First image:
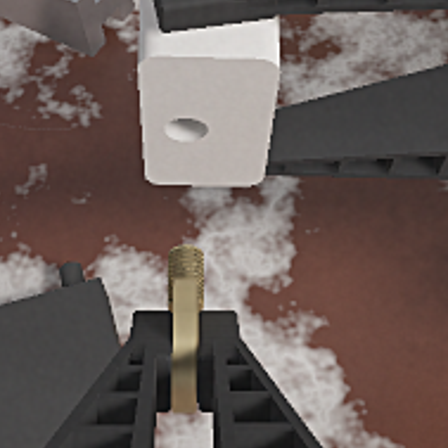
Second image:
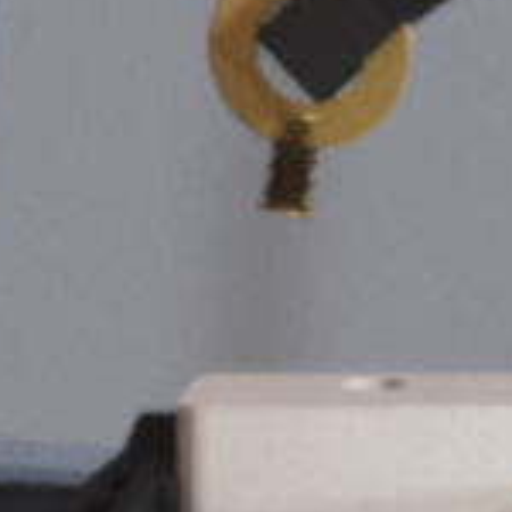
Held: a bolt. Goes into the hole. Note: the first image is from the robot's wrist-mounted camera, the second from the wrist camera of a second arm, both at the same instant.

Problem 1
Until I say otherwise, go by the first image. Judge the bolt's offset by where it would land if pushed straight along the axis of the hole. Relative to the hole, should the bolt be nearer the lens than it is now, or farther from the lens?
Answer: Nearer
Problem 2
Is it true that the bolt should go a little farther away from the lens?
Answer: No
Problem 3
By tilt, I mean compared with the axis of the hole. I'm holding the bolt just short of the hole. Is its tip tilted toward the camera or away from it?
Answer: Away from the camera.
